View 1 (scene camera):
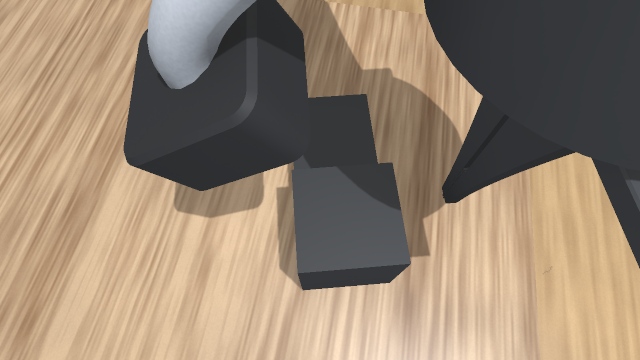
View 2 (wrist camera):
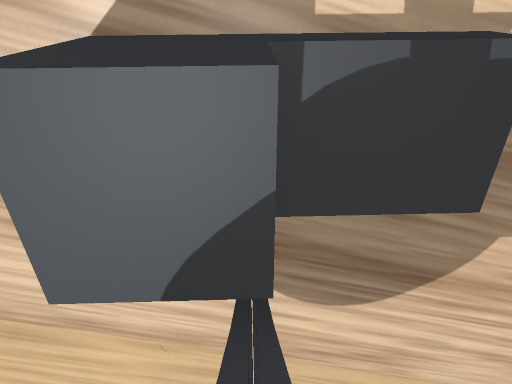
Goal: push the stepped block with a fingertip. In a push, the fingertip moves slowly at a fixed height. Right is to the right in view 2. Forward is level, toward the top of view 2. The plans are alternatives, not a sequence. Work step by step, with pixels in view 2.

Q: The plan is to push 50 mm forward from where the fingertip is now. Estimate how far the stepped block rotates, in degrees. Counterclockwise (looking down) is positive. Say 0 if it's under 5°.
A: Center of mass: [248, 141]
Path: [251, 291] to [248, 144]
The line of the push goes through the center of mass.
That leaves almost no lever to turn it.
Answer: 0

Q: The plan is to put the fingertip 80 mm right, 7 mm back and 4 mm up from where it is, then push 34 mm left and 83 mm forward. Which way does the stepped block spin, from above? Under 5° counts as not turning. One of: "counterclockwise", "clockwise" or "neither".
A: Center of mass: [248, 141]
Path: [499, 311] to [477, 26]
Looking along the push, its line passes 52 mm right of the center of mass.
Pushing on the right turns it counterclockwise.
Answer: counterclockwise
